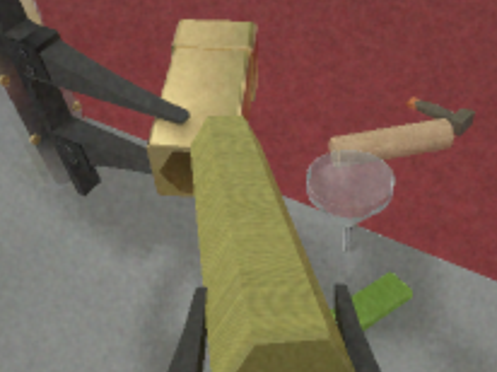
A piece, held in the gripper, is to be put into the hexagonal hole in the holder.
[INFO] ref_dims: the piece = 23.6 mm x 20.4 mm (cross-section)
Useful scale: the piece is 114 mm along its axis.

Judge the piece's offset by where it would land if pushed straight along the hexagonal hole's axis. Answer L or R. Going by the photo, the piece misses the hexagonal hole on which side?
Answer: R

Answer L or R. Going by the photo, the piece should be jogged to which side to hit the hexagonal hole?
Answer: L

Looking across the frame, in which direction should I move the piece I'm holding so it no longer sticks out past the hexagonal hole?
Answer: To the left.

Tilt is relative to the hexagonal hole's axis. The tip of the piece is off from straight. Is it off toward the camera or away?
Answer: away

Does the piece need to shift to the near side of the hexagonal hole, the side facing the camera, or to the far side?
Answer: far

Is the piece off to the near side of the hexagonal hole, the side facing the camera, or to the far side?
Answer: near

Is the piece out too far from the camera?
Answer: No

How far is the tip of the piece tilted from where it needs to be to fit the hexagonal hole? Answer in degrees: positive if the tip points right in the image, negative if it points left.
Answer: -7°
